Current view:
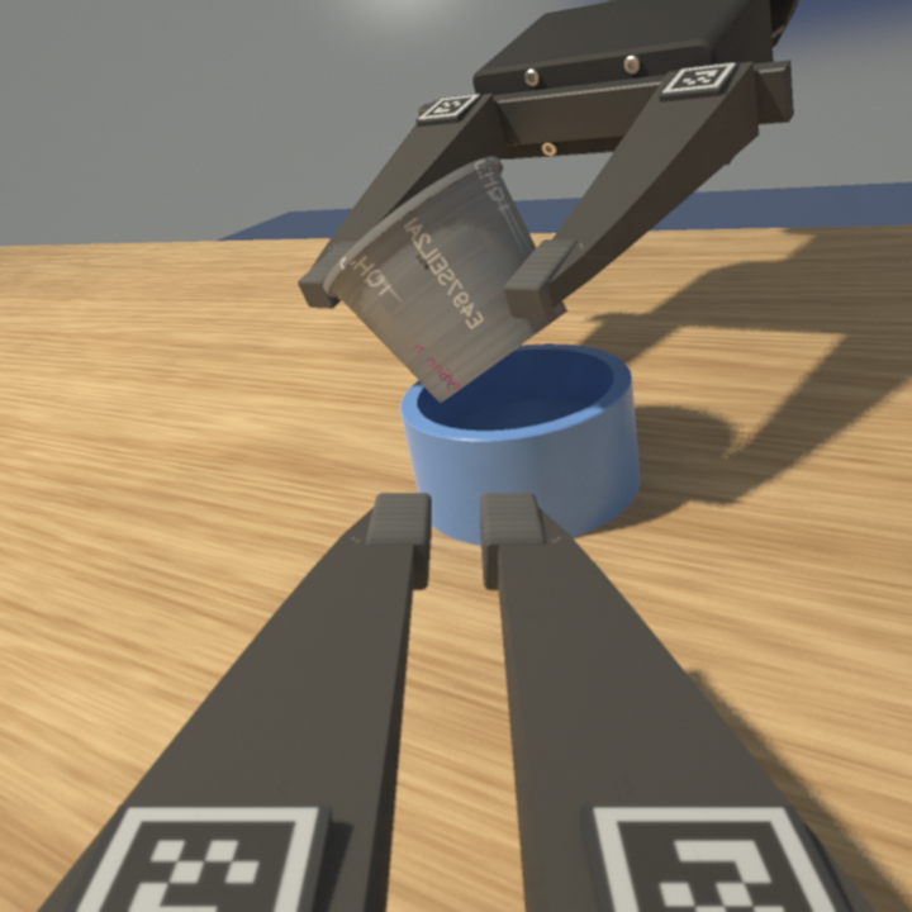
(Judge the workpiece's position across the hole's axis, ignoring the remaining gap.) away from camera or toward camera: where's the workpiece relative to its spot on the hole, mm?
toward camera, 6.5 mm
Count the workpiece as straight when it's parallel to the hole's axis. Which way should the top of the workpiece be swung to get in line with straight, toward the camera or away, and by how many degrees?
Toward the camera, 20°
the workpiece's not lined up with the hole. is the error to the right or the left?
to the left
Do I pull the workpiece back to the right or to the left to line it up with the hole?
right
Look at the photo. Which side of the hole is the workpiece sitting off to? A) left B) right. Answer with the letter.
A
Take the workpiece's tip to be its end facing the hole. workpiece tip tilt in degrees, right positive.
27
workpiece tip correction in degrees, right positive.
-27
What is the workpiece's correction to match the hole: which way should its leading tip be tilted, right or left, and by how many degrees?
Left, 27 degrees
